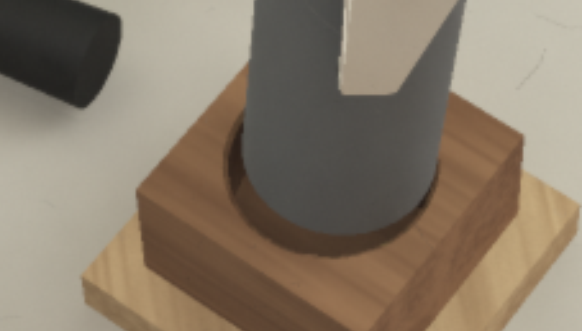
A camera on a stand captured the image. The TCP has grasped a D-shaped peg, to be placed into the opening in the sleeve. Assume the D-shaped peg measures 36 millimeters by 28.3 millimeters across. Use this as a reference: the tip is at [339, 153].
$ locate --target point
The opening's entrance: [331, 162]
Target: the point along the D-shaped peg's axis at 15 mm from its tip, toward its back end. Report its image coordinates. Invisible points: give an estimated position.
[345, 108]

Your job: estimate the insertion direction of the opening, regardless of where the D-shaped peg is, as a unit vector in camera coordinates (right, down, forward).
[0.01, 0.61, 0.79]

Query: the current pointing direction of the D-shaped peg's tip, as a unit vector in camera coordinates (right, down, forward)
[-0.07, 0.63, 0.77]

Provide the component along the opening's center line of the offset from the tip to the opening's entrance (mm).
1.5 mm

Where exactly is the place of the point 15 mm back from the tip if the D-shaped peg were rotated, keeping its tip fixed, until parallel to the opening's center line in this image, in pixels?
[338, 110]

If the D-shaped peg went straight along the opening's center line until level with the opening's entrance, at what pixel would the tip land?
[339, 157]

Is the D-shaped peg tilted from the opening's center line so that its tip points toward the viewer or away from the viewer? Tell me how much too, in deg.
Toward, 1.1 degrees

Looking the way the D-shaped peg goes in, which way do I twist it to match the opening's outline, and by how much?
Clockwise, 11.3°

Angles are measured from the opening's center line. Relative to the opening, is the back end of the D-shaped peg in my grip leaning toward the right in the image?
Yes

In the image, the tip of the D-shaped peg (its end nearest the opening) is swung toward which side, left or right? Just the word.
left

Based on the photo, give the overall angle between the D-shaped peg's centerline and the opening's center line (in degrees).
4.7 degrees
